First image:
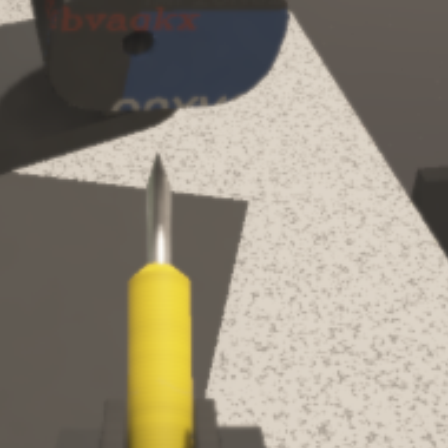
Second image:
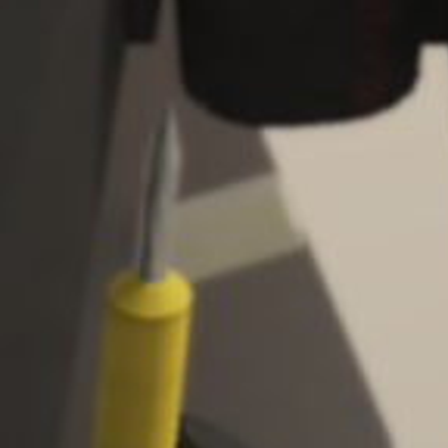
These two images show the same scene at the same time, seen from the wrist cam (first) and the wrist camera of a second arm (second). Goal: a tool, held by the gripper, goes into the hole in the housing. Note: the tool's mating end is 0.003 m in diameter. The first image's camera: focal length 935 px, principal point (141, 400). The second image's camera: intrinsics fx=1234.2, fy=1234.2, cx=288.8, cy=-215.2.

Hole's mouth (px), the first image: (138, 45)
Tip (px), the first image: (158, 154)
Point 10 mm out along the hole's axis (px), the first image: (157, 112)
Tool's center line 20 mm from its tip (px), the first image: (159, 303)
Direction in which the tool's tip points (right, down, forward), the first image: [0.00, -0.95, 0.32]
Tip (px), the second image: (168, 104)
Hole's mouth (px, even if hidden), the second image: (307, 51)
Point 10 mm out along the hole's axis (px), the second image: (308, 153)
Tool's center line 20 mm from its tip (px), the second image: (146, 319)
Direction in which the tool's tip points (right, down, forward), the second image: [0.11, -0.98, -0.16]
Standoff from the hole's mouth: 6.1 mm
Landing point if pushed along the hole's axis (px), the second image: (165, 42)
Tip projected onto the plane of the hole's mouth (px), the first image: (147, 116)
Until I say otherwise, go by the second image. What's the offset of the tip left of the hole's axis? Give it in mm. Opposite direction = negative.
11.7
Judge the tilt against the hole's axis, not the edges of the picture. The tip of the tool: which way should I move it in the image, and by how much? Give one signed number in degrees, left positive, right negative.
8°
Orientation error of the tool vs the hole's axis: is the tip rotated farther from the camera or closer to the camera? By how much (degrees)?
11° farther
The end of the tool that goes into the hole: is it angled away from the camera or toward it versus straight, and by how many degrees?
Away from the camera, 11°
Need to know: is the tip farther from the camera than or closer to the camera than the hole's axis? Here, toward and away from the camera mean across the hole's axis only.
Farther
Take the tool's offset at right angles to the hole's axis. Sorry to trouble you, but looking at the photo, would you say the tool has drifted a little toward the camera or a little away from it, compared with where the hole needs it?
away
